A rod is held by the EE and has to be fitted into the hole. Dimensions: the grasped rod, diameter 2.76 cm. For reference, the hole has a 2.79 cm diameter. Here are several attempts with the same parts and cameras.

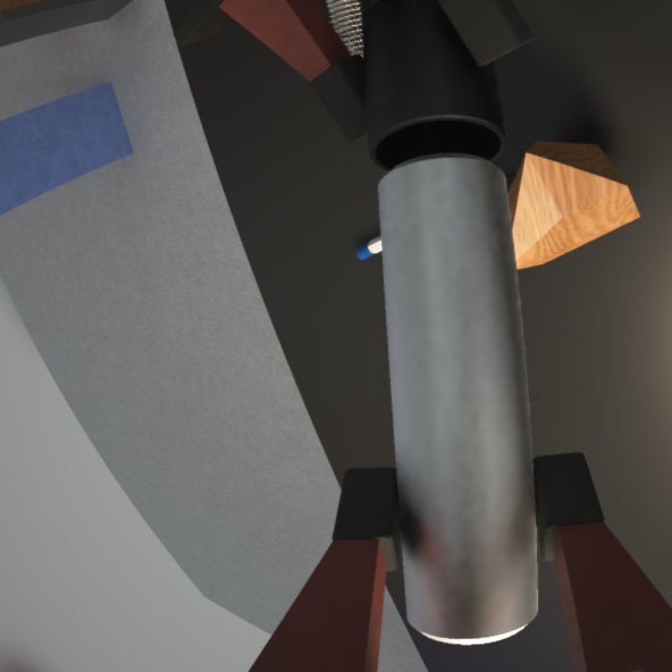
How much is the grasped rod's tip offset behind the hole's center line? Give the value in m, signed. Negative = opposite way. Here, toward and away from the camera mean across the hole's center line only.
0.0000
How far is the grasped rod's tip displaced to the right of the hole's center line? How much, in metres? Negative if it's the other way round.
0.0000
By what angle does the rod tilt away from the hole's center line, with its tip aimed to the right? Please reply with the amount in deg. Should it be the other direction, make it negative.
0

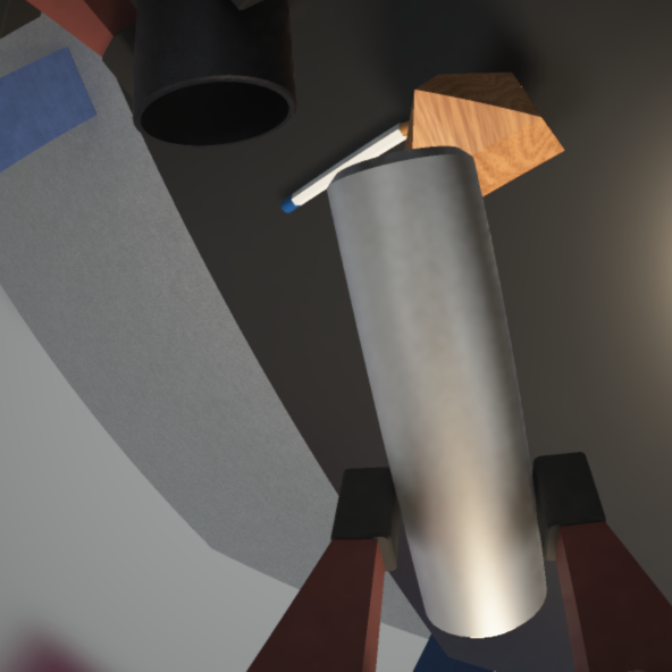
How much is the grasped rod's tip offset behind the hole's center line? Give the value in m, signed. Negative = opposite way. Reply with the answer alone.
0.0019
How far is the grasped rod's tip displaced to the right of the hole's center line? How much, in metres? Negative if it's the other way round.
0.0327
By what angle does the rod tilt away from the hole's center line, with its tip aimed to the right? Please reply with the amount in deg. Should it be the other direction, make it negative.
-5

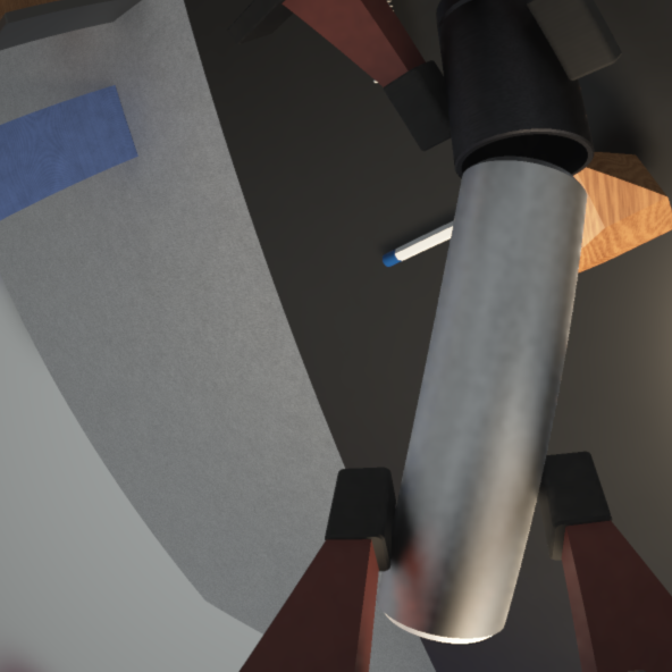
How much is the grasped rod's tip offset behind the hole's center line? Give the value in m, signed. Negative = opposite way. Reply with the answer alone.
0.0021
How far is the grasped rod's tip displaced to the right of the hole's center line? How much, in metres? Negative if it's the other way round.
-0.0005
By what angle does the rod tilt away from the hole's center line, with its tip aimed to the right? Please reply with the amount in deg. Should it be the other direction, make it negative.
15

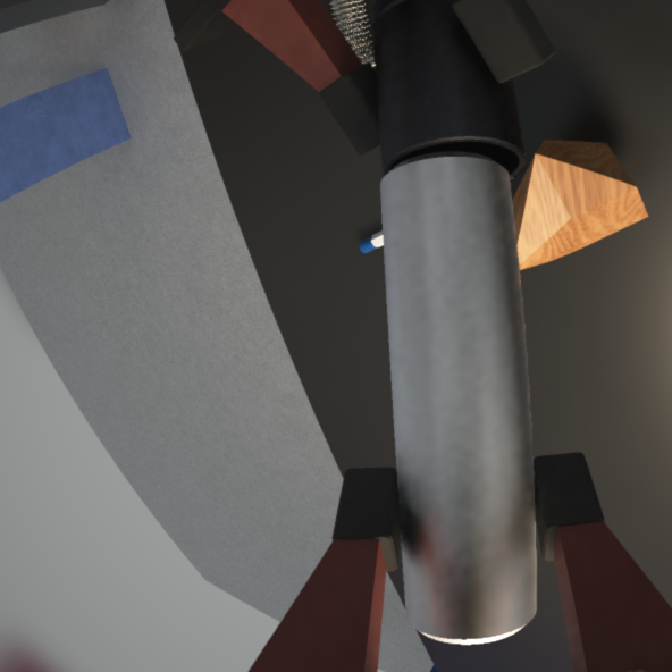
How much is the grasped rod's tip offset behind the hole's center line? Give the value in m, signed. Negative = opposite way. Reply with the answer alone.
0.0008
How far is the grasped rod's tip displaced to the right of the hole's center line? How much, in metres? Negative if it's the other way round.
-0.0024
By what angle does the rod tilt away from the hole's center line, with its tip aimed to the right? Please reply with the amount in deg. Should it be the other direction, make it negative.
1
